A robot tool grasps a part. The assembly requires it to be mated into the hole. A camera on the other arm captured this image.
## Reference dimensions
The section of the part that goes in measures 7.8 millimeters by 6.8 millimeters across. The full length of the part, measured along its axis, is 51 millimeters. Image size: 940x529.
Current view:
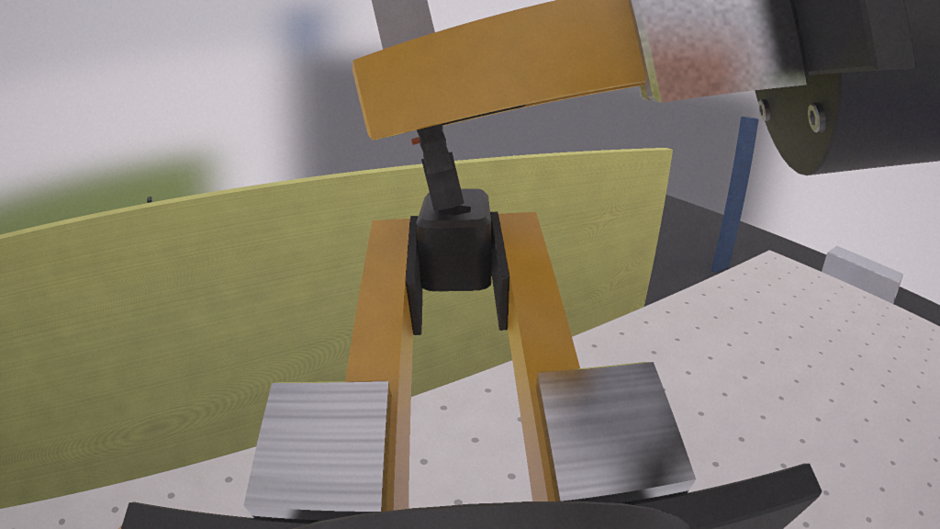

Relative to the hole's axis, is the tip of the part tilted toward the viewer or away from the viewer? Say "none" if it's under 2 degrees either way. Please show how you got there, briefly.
If it were straight, the part would be seen about 73° from end-on
It's seen about 82° from end-on
Its tail end leans 82 - 73 = 9° away from the viewer, so its tip points toward the viewer
Answer: Toward
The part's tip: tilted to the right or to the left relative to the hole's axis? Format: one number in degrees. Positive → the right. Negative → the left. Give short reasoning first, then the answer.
Tip at (449, 205)
30 mm back along its center line: (417, 73)
If it were straight, that would be at (443, 68)
The difference has a component of 27.6 px to the left
At about 4.75 px/mm, that's 27.6 / 4.75 = 5.8 mm
Its tail end leans asin(5.8 / 30) = 11° that way, so its tip points to the right
Answer: 11
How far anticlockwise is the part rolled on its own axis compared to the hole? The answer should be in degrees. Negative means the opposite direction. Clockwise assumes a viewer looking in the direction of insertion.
5
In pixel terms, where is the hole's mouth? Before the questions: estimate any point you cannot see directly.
(454, 209)
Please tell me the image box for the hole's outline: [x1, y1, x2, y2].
[438, 204, 470, 215]
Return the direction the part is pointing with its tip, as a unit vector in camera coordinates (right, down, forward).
[0.22, 0.94, 0.27]
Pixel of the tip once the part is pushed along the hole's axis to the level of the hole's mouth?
(449, 210)
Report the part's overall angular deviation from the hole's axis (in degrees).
14
